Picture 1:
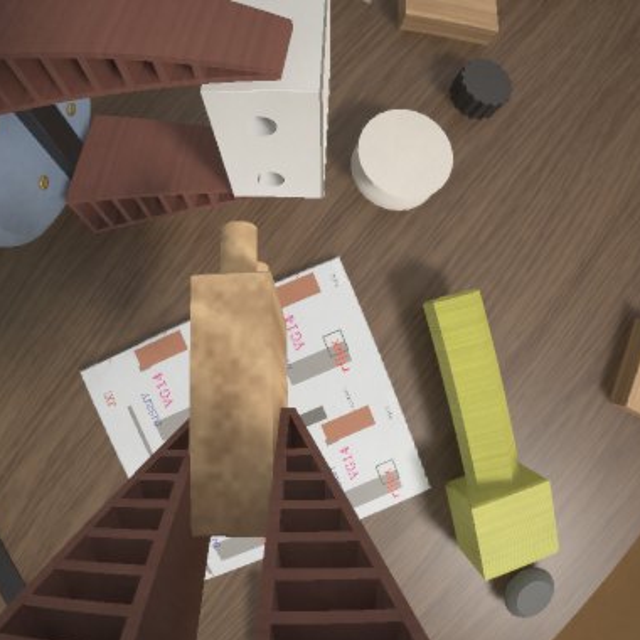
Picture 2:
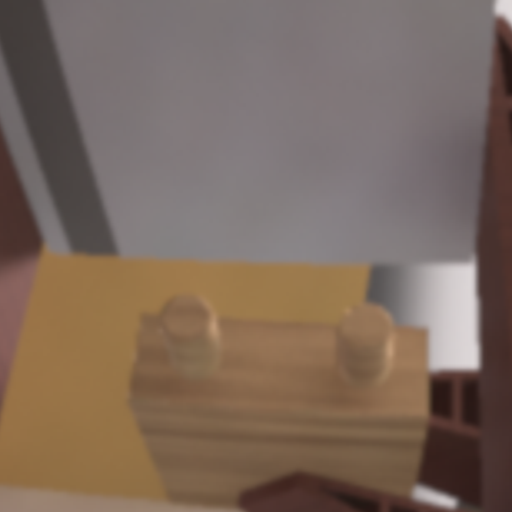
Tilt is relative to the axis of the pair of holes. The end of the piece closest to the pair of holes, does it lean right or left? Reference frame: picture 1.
It leans left.
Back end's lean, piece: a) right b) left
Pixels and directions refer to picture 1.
a
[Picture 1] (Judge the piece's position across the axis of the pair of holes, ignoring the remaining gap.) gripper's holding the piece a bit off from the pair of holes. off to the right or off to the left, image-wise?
to the left
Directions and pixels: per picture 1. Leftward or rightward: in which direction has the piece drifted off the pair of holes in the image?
Leftward
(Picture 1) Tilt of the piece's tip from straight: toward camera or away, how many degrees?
Toward, 2°
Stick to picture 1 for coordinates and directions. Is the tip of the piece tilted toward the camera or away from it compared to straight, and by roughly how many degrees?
Toward the camera, 2°
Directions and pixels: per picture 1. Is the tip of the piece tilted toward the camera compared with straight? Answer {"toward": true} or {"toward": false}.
{"toward": true}
